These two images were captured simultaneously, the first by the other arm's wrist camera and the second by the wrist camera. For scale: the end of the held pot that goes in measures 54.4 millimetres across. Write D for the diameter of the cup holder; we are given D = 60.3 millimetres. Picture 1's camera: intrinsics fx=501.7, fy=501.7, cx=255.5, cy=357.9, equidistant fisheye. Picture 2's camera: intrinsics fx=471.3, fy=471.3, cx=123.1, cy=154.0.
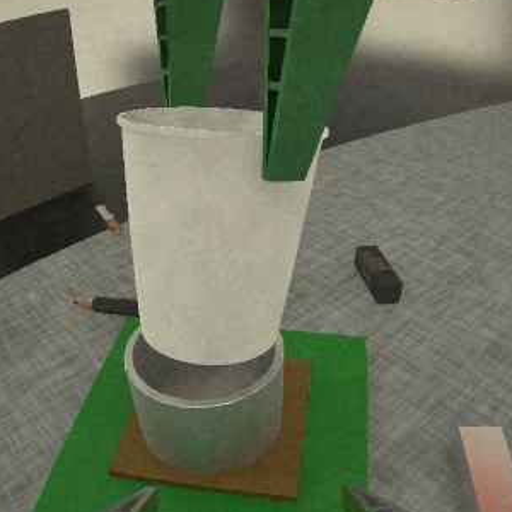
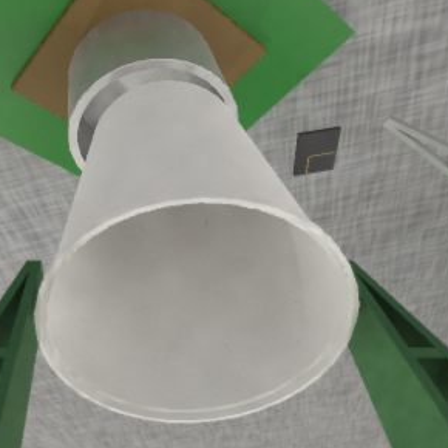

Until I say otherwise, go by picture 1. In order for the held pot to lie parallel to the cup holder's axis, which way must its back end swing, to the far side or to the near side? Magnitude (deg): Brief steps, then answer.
If it were straight, the held pot would be seen about 51° from end-on
It's seen about 60° from end-on
Its back end leans 60 - 51 = 9° to the far side, so its leading end points to the near side
=> Near side, 9 degrees

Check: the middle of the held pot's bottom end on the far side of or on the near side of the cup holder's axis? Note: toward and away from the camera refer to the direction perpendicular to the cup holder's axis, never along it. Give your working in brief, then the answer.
Picture 1: leading end at x=209, y=326, cup holder at x=203, y=346
Picture 2: leading end at x=165, y=149, cup holder at x=154, y=136
Let g be the gap along the axis, d the offset away from picture 1's camera, and s the offset to the right in picture 1
s ≈ 3.3 mm
In picture 1 it looks 7.9 mm out along the axis: 0.75 g + 0.66 d - 0.01 s = 7.9
In picture 2 it looks 5.9 mm out along the axis: 0.62 g - 0.45 d - 0.65 s = 5.9
Solving: g = 11.9 mm, d = -1.5 mm
=> Near side

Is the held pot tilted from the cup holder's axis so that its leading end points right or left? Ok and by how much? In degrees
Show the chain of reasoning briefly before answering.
Leading end at x=209, y=326
50 mm back along its center line: x=216, y=204
If it were straight, that would be at x=200, y=212
The difference has a component of 17.6 px right
At about 2.88 px/mm, that's 17.6 / 2.88 = 6.1 mm
Its back end leans asin(6.1 / 50) = 7° that way, so its leading end points left
=> Left, 7 degrees
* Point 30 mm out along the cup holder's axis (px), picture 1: x=197, y=287
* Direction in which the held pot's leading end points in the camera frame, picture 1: [-0.09, 0.83, 0.55]
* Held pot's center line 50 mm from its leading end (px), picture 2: x=179, y=237
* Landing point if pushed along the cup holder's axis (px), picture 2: x=161, y=130
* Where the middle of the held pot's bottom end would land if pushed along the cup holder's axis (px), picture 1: x=211, y=348

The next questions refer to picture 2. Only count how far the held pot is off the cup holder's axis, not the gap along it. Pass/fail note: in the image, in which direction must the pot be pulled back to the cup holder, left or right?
Left

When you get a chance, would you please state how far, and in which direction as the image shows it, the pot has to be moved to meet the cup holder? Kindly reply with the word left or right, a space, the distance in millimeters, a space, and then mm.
left 3.1 mm

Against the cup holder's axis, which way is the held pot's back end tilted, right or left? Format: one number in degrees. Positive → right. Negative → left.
-3
